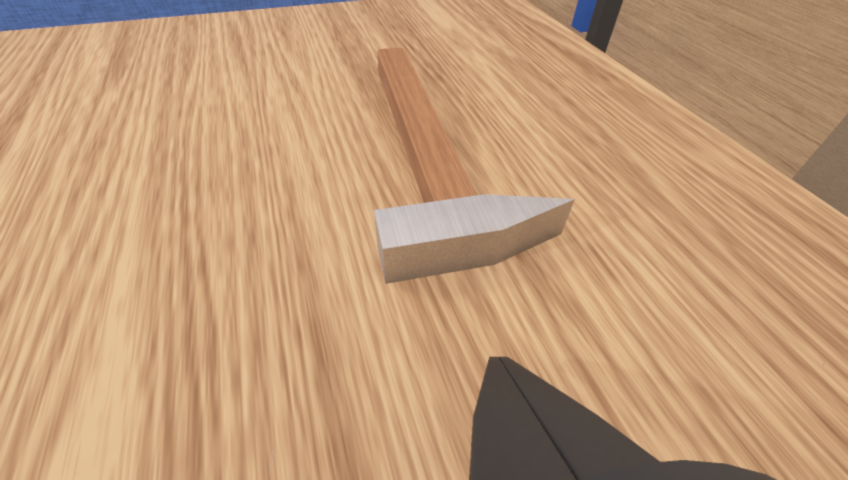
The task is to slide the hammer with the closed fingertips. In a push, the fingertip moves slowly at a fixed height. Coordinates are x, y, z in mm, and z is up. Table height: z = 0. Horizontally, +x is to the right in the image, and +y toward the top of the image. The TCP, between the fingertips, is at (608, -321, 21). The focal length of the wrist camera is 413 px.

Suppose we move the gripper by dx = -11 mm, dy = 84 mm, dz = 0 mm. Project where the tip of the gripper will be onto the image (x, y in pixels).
(455, 206)

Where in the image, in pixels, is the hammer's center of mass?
(452, 217)

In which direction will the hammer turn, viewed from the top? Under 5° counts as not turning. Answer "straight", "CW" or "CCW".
straight

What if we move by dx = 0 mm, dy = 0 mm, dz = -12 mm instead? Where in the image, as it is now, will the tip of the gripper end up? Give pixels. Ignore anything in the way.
(493, 375)
